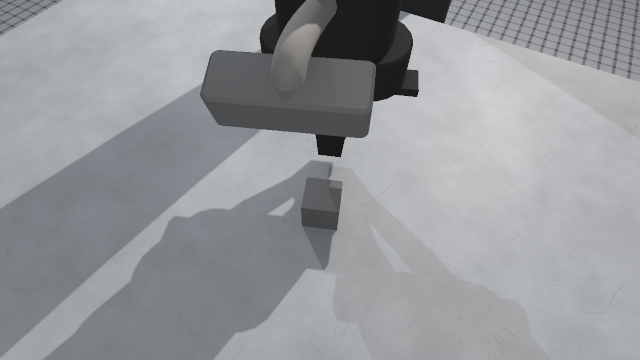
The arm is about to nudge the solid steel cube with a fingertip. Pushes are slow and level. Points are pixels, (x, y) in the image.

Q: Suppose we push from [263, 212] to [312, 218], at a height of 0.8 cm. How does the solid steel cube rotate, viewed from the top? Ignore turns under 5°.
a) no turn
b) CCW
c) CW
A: b
